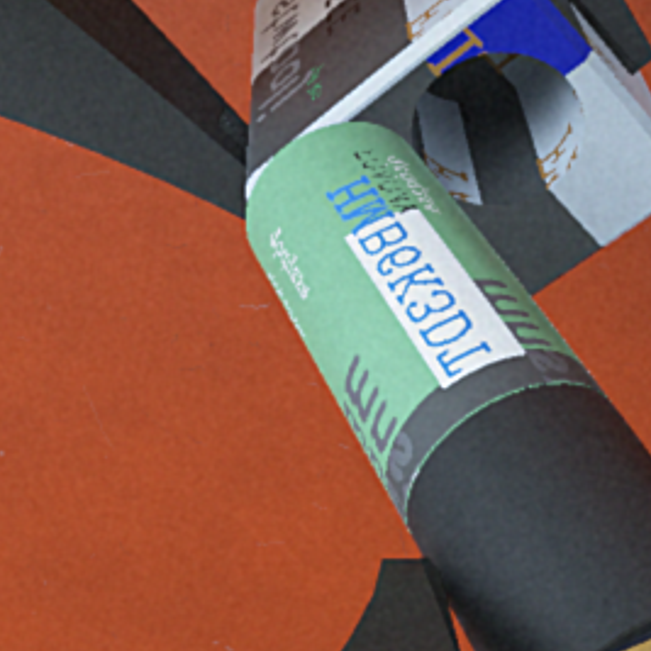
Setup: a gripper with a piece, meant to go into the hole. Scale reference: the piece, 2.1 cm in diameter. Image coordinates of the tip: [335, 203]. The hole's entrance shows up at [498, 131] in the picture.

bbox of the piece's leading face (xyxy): [245, 119, 421, 280]
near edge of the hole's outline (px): [488, 53]
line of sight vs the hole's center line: 29°
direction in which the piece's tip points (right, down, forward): [-0.31, -0.67, 0.67]
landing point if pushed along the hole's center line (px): [330, 126]

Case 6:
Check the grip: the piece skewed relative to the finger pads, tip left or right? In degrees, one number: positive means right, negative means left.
-19

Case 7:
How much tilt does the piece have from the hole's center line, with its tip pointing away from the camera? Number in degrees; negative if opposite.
-5

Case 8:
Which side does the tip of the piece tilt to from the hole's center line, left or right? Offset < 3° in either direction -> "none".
left

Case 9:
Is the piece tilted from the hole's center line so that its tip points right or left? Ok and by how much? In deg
left, 18°
